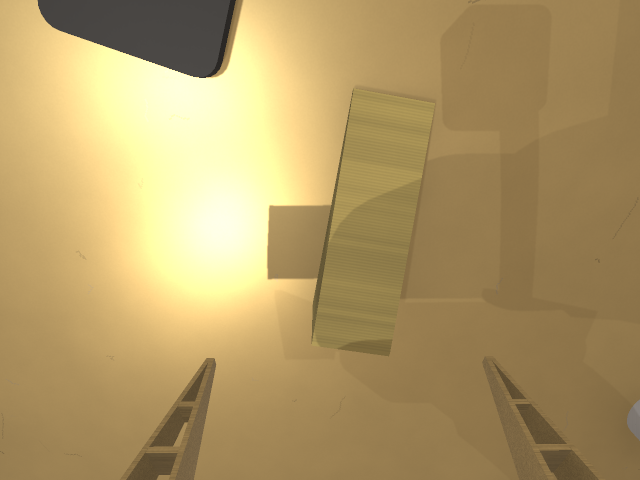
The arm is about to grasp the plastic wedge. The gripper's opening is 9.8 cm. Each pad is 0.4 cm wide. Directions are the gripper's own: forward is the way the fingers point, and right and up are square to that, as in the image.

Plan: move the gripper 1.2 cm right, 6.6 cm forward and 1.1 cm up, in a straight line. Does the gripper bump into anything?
Yes.

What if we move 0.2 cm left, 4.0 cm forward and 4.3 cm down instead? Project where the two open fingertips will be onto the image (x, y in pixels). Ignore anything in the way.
[242, 345] and [432, 343]

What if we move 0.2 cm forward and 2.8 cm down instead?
[228, 399] and [465, 398]
